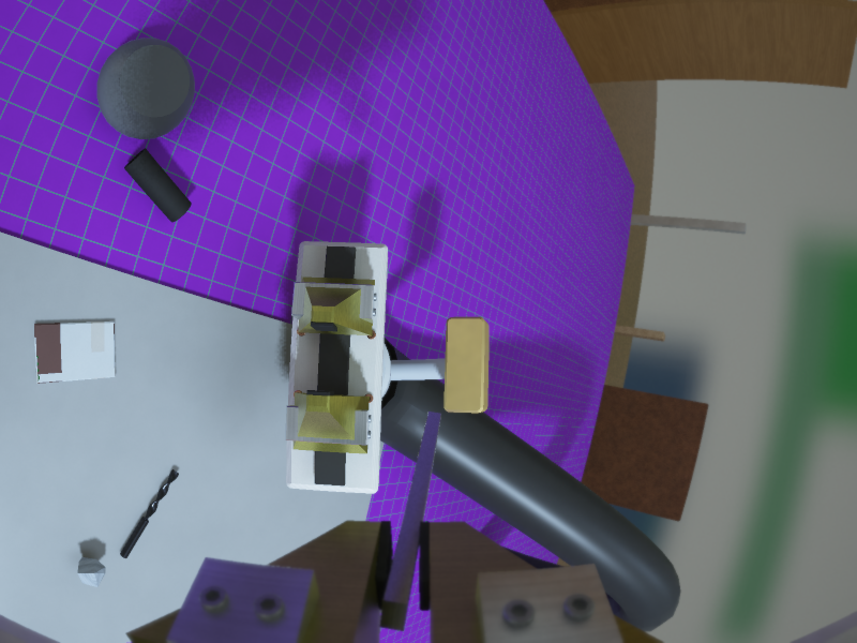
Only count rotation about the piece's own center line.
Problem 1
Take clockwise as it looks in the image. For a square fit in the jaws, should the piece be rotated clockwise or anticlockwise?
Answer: anticlockwise

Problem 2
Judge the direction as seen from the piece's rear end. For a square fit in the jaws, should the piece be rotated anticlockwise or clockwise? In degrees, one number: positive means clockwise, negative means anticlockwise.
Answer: -7

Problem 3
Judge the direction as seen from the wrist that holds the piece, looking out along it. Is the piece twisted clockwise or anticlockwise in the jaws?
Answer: clockwise

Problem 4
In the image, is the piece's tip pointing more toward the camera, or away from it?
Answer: away
